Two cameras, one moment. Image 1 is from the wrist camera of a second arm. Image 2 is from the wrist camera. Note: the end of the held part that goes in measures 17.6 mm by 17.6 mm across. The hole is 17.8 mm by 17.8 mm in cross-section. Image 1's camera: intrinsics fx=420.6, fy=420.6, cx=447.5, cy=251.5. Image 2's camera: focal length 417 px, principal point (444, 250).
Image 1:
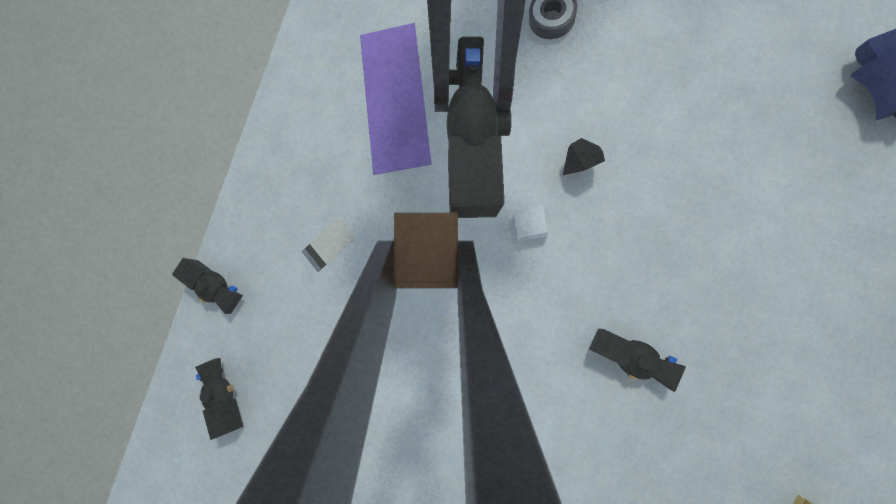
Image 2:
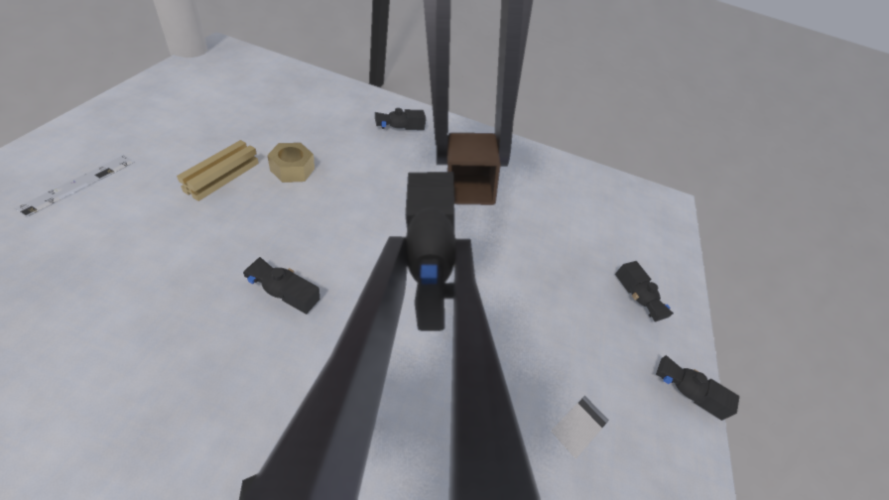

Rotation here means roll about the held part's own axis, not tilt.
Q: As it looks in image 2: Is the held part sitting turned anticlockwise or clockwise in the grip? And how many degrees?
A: 1° anticlockwise
